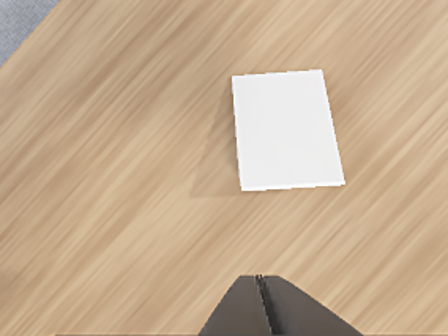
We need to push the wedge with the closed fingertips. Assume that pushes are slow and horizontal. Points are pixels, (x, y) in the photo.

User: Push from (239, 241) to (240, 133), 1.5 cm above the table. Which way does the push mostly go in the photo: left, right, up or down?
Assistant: up

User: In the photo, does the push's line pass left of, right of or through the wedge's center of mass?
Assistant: Left of it

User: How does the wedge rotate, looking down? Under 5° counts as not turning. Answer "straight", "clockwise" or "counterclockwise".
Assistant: clockwise
